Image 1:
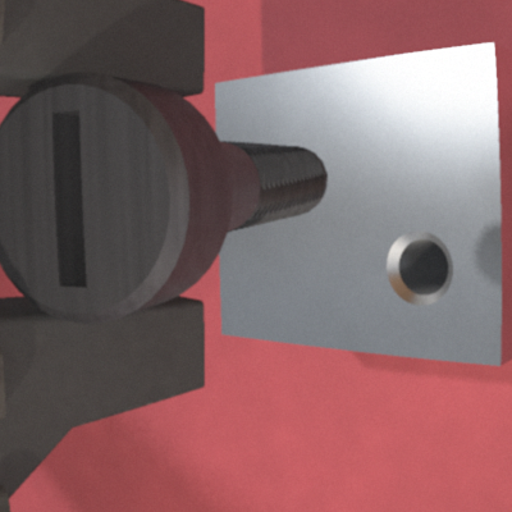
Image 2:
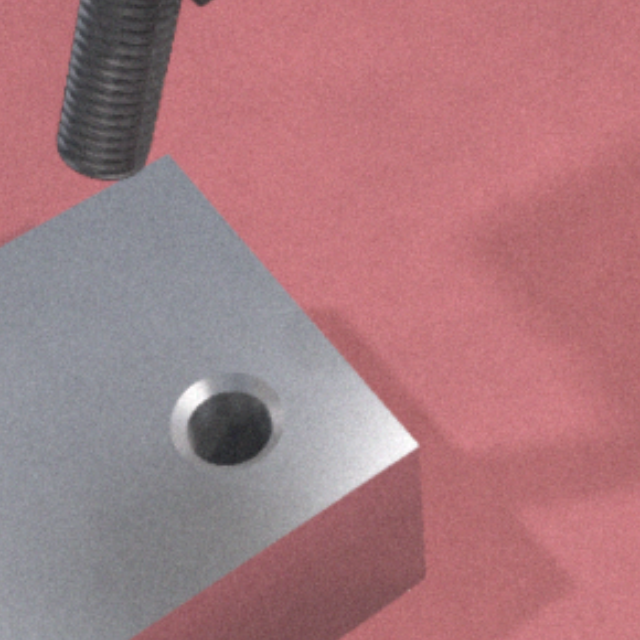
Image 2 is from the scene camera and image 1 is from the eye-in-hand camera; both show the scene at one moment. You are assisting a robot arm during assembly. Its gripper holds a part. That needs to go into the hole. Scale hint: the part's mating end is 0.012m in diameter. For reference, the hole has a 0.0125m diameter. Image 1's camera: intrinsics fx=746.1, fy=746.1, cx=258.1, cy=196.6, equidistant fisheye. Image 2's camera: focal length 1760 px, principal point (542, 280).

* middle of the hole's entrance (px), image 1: (419, 268)
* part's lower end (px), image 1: (295, 180)
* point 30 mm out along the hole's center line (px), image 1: (345, 284)
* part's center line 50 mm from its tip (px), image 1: (154, 192)
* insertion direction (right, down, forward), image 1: [0.64, -0.02, 0.77]
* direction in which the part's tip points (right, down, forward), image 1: [0.35, -0.05, 0.94]
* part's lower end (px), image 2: (102, 151)
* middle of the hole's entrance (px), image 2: (227, 421)
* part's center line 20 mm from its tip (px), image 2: (125, 31)
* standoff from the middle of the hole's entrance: 44 mm
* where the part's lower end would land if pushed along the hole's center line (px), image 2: (154, 334)
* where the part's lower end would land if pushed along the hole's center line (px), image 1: (415, 180)
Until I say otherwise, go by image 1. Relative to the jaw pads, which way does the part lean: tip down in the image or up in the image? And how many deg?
up, 2.6°
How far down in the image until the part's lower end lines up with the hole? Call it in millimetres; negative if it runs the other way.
19
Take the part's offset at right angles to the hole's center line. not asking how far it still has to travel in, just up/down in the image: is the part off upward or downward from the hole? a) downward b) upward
b
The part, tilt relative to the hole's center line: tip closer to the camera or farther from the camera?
farther
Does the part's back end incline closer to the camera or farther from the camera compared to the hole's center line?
closer
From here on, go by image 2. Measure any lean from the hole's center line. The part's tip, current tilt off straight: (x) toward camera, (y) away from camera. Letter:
x
